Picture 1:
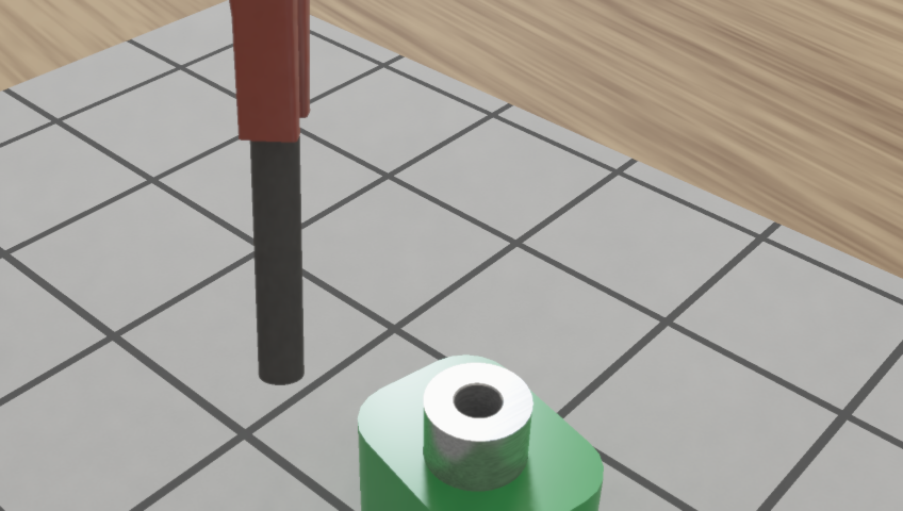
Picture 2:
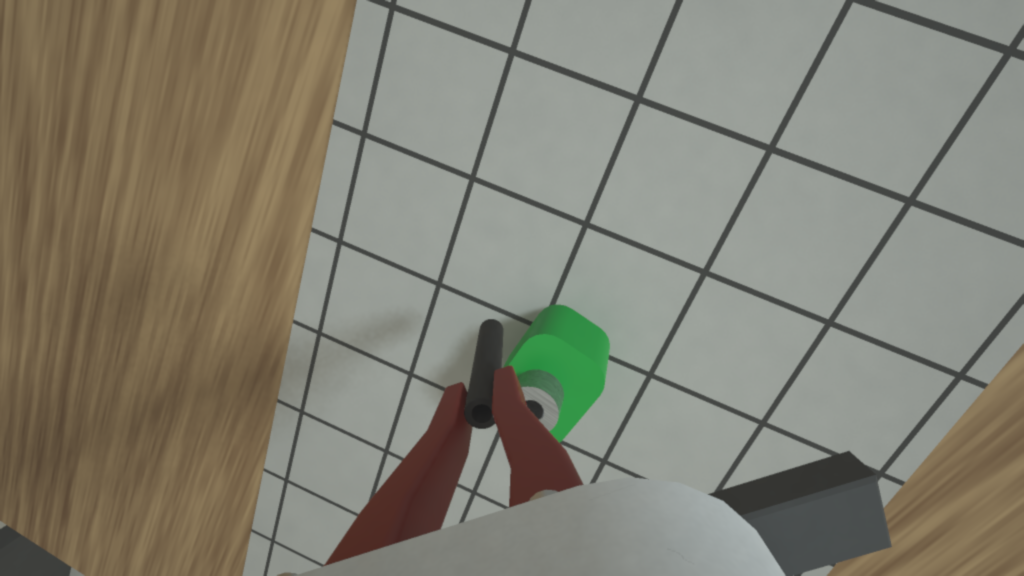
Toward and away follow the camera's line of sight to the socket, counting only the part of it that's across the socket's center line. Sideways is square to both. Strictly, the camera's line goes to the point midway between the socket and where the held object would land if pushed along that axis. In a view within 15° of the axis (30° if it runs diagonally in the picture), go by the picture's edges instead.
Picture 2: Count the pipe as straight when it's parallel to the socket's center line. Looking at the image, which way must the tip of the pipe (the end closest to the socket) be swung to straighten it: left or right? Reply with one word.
right
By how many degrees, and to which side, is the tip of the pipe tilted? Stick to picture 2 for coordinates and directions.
10.4° to the left
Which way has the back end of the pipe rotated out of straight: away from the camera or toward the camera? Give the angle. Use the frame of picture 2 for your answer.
Toward the camera, 9.5°
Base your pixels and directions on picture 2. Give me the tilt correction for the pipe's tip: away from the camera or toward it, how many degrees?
Toward the camera, 9.5°
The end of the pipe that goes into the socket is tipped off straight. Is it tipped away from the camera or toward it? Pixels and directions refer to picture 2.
away
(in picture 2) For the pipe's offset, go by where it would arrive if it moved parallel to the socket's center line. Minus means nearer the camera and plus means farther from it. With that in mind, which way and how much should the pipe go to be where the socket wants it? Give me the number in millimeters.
+26 mm
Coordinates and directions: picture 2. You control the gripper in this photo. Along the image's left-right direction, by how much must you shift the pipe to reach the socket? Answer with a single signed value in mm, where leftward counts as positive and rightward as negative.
-26 mm
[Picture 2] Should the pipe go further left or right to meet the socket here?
right
